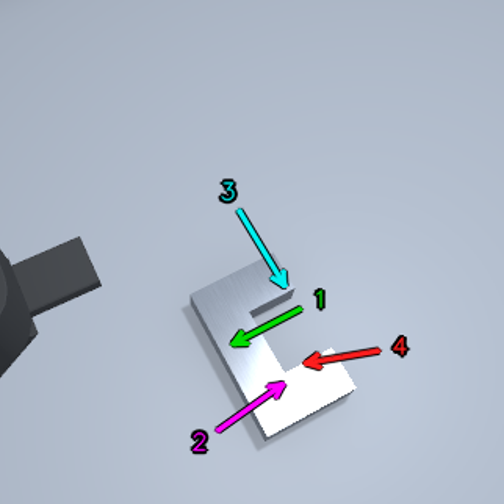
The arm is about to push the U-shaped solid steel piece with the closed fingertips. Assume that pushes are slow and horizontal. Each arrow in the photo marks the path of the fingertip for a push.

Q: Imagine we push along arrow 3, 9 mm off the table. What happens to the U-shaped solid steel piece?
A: It slides, and turns clockwise by about 10° (seen from above).
